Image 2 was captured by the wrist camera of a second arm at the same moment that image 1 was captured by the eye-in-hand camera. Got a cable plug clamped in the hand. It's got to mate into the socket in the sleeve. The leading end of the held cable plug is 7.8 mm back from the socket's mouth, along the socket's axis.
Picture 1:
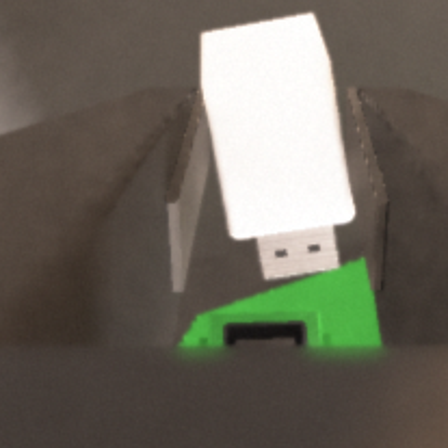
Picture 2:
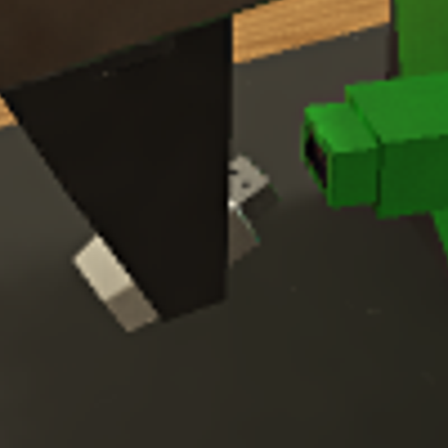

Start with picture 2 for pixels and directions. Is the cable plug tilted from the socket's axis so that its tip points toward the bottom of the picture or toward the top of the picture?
Up
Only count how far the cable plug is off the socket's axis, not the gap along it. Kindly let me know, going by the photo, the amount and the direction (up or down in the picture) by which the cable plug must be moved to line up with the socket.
Up, 2.0 mm
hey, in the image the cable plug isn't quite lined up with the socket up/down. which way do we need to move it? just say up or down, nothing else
up
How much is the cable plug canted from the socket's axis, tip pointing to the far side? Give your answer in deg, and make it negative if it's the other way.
-8
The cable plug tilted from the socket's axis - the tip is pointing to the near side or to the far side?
Near side
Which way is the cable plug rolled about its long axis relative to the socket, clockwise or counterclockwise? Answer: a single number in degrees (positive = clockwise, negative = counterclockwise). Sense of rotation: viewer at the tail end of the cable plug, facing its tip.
2
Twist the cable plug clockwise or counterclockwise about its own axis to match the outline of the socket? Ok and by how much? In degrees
Counterclockwise, 2 degrees
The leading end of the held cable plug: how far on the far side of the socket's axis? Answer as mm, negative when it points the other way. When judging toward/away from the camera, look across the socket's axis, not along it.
7.4
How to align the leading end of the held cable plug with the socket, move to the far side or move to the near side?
Near side
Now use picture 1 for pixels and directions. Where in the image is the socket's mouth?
(265, 339)
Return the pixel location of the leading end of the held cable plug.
(301, 268)
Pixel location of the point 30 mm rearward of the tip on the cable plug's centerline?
(262, 49)
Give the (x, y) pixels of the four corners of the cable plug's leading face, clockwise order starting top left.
(266, 268), (337, 257), (338, 268), (264, 279)
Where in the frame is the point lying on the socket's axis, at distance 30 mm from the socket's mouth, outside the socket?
(262, 166)
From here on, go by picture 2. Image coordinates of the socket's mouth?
(316, 157)
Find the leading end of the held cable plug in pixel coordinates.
(261, 176)
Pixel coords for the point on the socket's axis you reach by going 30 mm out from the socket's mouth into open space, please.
(137, 181)
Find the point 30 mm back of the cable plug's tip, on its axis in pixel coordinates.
(116, 284)
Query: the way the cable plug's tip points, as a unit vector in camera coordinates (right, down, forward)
[0.79, -0.60, 0.09]
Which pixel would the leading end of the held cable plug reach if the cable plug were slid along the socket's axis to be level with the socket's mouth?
(306, 170)
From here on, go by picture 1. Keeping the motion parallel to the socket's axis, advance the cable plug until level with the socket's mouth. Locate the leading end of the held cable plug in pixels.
(300, 307)
